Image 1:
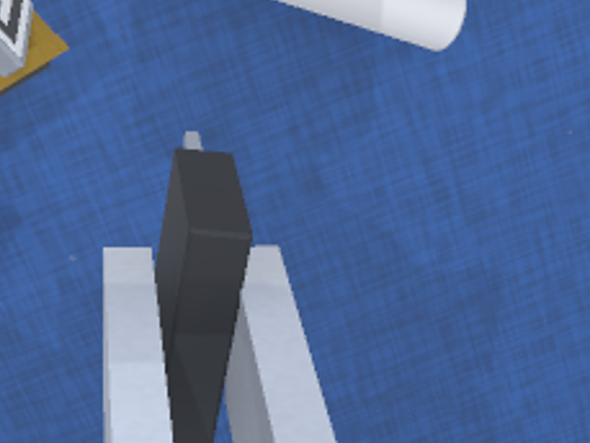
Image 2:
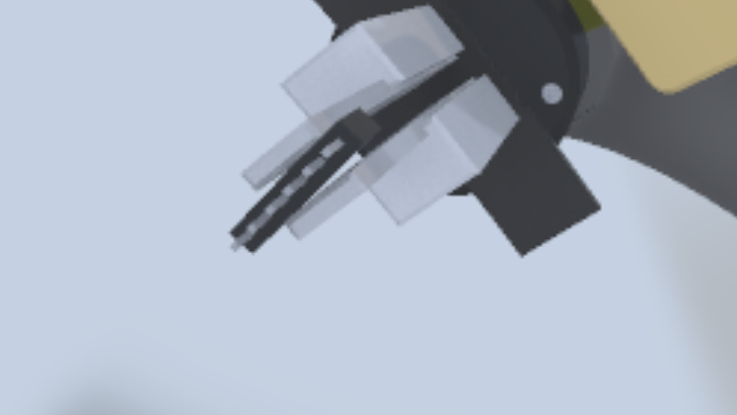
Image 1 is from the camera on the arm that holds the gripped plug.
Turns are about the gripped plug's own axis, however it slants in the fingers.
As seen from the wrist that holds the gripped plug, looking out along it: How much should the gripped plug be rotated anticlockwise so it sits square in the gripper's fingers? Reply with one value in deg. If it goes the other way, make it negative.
+7.0
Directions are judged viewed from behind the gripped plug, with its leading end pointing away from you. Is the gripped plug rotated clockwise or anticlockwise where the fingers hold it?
Clockwise
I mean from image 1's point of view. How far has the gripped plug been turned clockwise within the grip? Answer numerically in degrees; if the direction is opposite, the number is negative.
+7.0
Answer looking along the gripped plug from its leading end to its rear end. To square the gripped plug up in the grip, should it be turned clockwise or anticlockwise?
Clockwise
